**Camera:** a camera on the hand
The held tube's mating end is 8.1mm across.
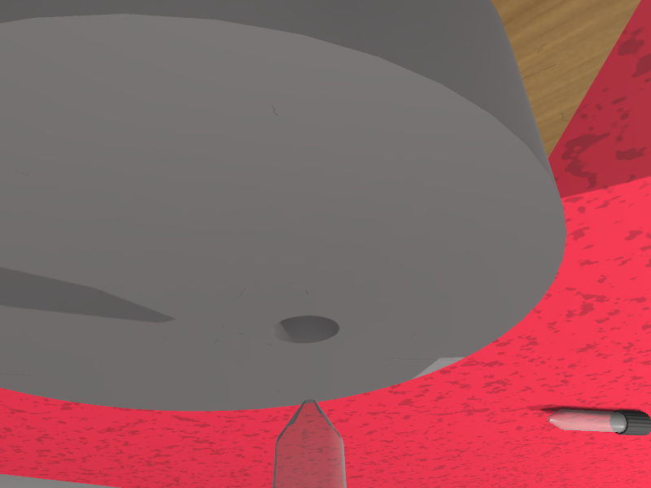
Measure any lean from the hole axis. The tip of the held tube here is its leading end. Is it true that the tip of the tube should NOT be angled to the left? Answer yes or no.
no
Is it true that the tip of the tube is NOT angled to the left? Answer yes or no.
yes
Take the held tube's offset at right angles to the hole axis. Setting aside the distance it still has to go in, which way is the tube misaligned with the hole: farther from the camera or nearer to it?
Farther
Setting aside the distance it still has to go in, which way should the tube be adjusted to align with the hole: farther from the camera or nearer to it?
Nearer
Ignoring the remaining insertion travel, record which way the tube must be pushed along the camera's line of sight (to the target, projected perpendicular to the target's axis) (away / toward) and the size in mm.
Toward, 1 mm
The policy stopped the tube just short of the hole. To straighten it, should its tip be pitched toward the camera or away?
Its tip should be pitched toward the camera.
